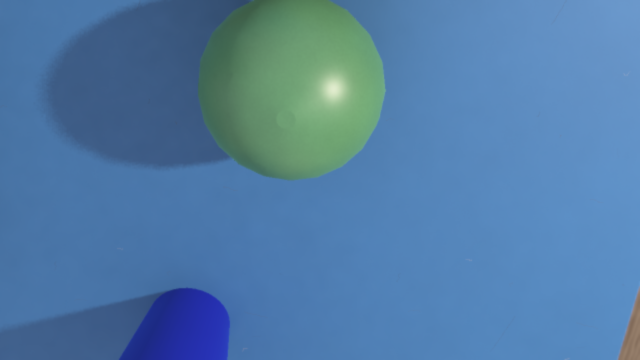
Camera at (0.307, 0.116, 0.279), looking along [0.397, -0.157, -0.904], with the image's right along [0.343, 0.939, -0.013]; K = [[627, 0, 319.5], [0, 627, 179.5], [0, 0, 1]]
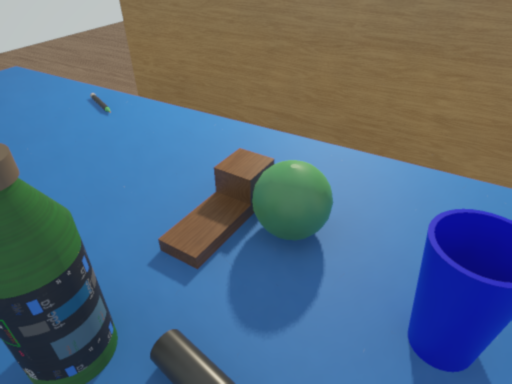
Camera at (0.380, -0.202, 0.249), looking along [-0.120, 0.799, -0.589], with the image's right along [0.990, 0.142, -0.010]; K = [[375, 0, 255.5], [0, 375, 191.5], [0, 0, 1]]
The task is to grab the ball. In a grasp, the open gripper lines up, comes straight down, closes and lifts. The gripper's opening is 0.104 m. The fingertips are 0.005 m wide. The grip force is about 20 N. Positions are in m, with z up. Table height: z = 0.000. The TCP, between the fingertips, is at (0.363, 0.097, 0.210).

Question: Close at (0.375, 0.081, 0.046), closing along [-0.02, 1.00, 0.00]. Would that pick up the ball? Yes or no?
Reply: Yes
